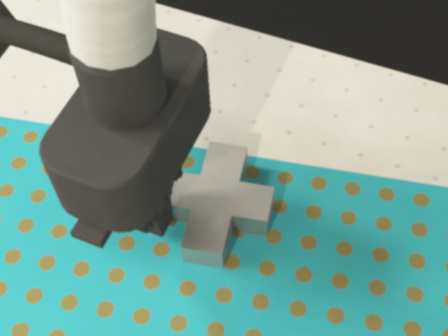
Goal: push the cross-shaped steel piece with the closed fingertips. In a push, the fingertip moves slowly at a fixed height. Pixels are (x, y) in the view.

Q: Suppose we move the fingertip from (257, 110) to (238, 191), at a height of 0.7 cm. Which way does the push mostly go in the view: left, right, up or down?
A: down

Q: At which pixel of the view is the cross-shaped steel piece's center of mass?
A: (216, 202)

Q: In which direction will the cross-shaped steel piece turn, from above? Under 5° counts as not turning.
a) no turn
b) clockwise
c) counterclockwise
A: b
